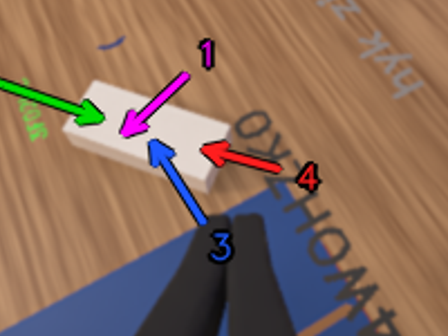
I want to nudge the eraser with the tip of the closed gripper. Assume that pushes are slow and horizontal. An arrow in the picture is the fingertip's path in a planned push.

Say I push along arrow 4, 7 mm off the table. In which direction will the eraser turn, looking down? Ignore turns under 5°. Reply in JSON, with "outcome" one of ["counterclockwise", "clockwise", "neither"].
{"outcome": "neither"}
